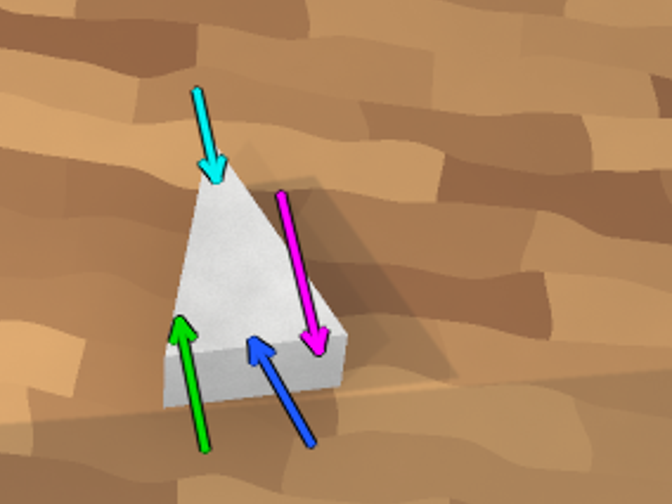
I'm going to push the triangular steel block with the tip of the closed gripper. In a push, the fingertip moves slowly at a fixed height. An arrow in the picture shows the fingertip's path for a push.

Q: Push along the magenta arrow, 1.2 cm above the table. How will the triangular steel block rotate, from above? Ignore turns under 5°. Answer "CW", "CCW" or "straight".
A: CW
